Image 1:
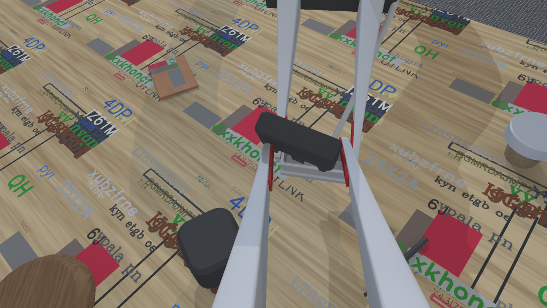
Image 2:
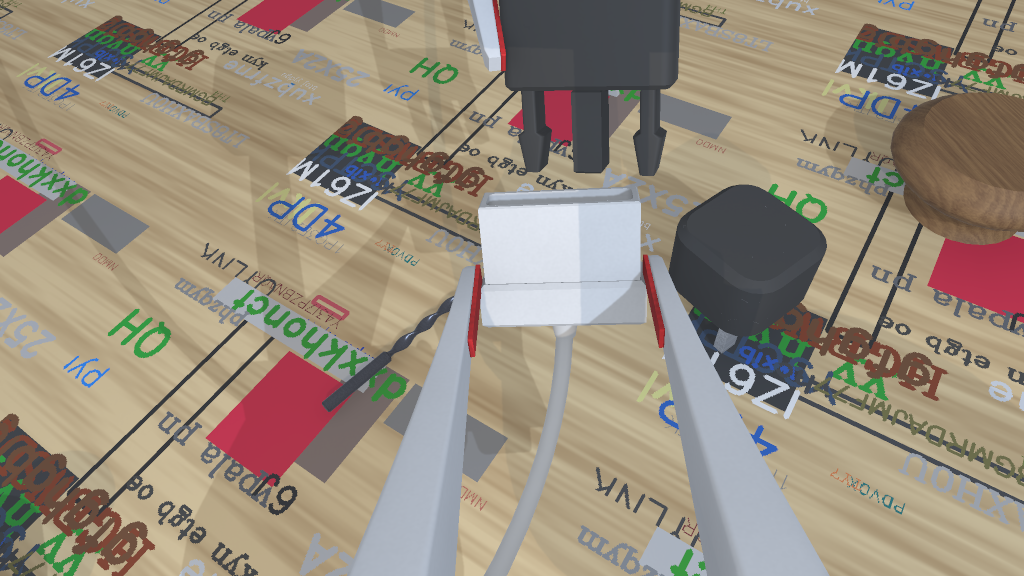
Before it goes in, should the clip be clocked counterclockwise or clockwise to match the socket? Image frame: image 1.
counterclockwise
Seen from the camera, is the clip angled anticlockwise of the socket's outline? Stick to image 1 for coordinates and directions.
No
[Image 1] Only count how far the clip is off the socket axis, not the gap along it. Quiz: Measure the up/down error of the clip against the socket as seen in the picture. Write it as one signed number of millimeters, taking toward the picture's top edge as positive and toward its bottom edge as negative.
+1 mm
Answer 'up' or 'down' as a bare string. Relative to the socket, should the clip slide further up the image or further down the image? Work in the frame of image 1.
down
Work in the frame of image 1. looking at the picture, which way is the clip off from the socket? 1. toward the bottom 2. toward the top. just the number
2
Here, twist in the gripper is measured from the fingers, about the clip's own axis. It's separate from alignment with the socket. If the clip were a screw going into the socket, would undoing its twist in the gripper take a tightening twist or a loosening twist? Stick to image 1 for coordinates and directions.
It would take a loosening twist of 26 degrees.
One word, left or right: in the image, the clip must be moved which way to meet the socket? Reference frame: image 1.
right
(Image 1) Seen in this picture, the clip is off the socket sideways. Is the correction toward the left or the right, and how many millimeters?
Toward the right, 8 mm
